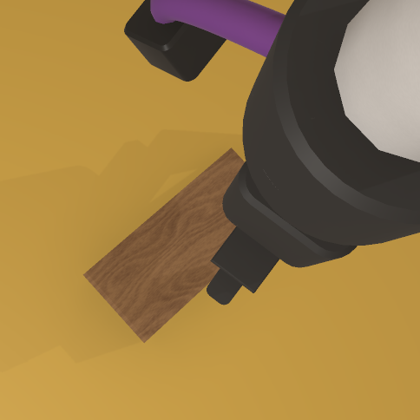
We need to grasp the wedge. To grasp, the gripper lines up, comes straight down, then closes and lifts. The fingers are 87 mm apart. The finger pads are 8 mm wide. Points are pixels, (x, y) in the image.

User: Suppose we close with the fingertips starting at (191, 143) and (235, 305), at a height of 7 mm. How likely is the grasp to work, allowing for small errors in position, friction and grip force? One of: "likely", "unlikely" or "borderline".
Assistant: borderline
